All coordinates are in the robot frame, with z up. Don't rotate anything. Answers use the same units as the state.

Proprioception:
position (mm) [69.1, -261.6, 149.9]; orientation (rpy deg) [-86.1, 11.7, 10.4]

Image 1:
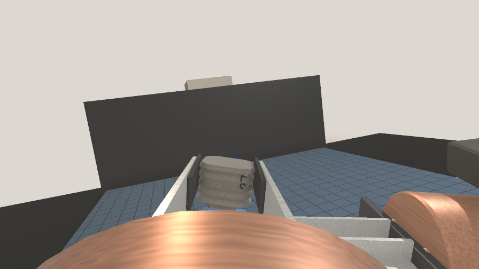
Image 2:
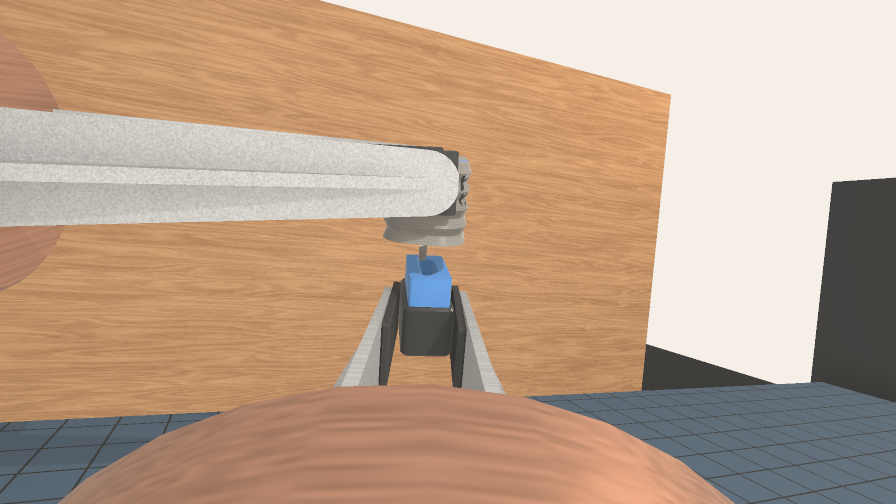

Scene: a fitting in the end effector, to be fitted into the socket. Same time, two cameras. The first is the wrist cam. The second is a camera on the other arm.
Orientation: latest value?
[-86.1, 11.7, 10.4]
